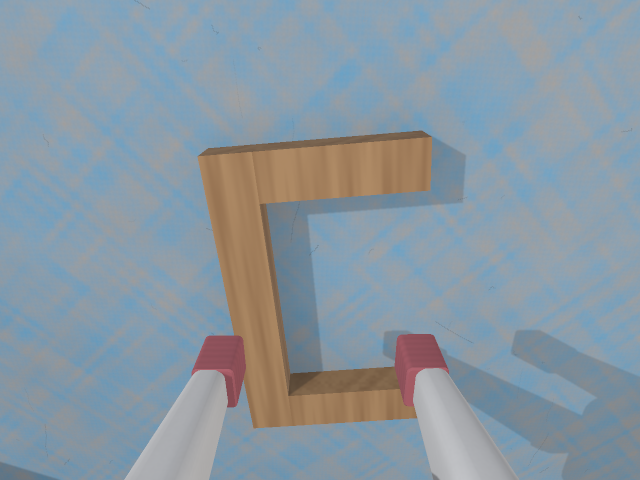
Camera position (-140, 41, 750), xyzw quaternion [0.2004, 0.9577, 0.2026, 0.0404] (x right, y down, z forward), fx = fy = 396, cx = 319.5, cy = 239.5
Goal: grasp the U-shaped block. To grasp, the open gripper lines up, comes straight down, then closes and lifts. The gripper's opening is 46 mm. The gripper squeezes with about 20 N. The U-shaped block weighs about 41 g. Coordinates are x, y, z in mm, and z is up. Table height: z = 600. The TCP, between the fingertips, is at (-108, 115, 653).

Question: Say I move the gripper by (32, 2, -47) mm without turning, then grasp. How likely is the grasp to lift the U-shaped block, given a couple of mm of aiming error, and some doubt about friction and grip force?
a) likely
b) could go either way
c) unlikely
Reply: a

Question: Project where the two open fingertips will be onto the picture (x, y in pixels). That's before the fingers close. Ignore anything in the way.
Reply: (199, 307) and (306, 307)
